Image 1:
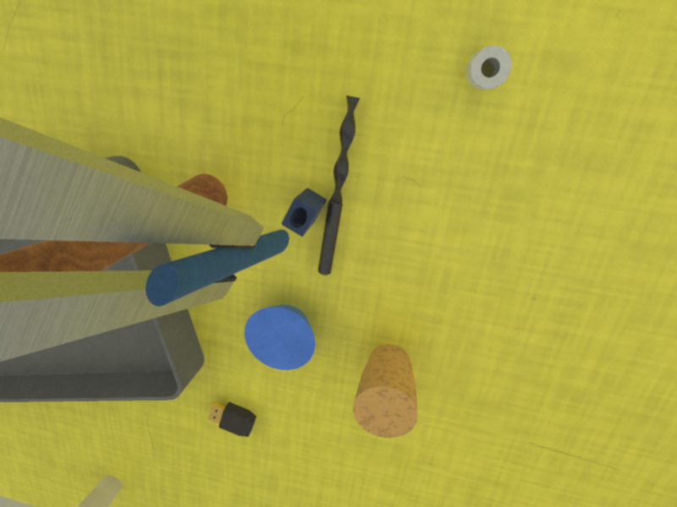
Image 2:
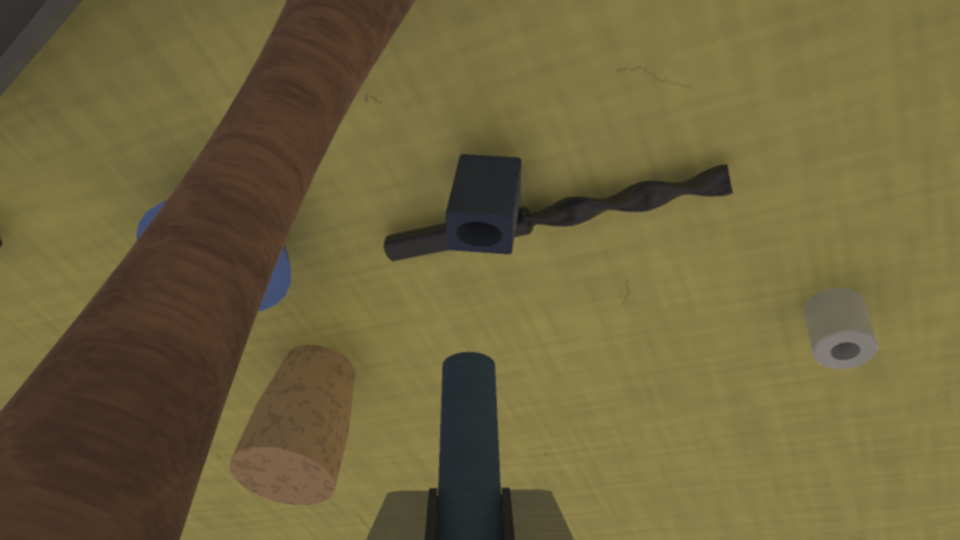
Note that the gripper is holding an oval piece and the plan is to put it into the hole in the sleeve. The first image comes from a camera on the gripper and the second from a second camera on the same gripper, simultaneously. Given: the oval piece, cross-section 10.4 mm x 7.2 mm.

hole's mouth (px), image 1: (298, 217)
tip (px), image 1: (279, 241)
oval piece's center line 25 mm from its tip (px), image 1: (249, 252)
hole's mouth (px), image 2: (479, 234)
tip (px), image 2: (468, 365)
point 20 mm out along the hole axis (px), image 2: (466, 297)
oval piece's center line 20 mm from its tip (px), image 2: (469, 443)
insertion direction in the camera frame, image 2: [0.13, -0.69, 0.71]
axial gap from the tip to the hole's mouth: 0.0366 m
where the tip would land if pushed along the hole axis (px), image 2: (490, 241)
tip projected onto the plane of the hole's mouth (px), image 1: (304, 215)
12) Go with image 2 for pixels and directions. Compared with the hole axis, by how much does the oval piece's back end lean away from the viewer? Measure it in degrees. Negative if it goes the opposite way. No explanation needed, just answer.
-10
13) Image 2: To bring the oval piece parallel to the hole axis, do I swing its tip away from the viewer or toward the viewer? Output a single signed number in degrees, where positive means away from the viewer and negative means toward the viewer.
-10
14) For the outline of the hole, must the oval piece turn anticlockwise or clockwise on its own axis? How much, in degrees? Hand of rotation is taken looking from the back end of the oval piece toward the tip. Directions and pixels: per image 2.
1° anticlockwise
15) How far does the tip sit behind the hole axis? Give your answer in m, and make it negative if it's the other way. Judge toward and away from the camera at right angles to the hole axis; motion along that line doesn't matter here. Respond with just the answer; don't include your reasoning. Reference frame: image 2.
+0.0014
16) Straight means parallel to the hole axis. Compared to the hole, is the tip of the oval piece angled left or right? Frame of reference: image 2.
Left.
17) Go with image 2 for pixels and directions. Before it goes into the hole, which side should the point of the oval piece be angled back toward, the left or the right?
It should be angled back toward the right.
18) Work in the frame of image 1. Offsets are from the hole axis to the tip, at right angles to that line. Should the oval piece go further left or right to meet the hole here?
left
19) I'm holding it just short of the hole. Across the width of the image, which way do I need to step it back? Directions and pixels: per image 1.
To the left.
